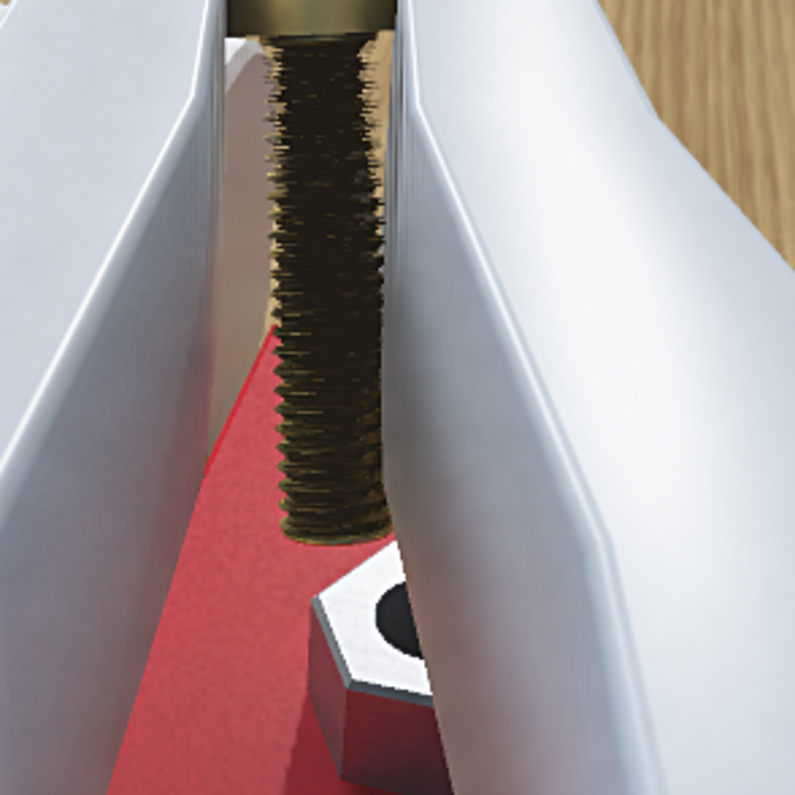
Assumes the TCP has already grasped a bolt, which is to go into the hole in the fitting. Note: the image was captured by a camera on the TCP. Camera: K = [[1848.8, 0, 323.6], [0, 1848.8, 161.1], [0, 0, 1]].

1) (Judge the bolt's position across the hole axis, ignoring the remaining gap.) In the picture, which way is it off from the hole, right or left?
left
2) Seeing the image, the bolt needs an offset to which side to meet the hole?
The right
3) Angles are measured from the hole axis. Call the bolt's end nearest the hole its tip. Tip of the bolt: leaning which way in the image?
Right
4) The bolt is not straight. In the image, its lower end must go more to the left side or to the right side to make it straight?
left
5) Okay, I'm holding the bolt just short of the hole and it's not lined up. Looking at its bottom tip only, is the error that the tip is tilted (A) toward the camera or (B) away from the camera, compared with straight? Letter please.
A
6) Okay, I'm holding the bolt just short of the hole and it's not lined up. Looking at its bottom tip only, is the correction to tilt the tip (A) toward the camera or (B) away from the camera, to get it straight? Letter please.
B
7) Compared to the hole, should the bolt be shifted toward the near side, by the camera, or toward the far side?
Toward the far side, 3.7 mm.
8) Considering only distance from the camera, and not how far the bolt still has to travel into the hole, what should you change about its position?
Move it farther from the camera
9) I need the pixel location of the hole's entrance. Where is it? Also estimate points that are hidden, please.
(432, 618)
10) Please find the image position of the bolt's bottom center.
(339, 531)
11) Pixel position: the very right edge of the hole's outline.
(491, 623)
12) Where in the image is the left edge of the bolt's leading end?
(280, 532)
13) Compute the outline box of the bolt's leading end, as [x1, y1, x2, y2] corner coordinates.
[281, 516, 396, 547]
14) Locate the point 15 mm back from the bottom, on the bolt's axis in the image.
(326, 231)
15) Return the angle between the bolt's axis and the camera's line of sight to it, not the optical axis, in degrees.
75
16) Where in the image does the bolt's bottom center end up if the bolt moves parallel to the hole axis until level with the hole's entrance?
(332, 659)
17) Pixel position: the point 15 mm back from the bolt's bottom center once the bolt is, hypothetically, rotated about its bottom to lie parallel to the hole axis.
(352, 280)
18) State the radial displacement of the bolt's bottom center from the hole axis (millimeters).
6.3
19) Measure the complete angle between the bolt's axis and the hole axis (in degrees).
27
